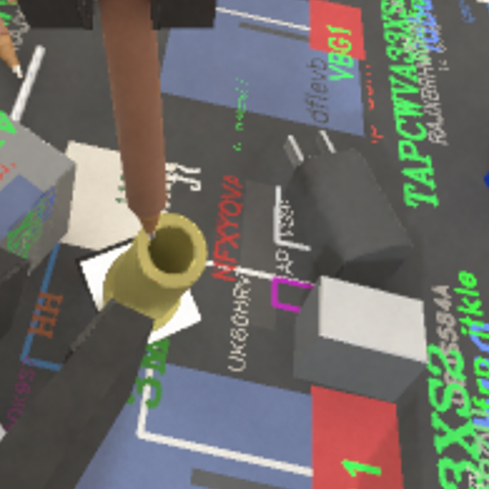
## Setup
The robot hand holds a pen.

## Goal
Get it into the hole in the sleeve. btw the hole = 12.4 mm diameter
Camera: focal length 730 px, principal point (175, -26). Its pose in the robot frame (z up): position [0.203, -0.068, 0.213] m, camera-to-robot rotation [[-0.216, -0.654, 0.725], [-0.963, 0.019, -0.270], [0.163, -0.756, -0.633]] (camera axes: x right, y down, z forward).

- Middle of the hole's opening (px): (172, 249)
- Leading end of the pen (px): (151, 238)
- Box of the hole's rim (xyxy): [148, 225, 195, 274]
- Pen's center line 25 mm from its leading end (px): (145, 185)
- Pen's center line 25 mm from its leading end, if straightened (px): (176, 200)
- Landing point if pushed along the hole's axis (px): (145, 247)
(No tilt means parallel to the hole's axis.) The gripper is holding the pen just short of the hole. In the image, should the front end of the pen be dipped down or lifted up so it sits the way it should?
up
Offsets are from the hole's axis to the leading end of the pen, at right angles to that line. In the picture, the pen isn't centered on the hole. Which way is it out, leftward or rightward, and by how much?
Leftward, 7 mm
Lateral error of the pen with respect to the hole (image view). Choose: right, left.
Left
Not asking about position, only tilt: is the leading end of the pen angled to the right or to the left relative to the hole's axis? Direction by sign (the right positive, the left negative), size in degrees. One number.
16
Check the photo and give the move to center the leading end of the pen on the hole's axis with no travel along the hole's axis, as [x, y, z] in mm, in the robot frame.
[-1.1, -7.0, -0.6]
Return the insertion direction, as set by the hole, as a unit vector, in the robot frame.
[0.19, 0.05, -0.98]
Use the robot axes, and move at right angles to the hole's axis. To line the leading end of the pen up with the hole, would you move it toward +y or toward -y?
-y
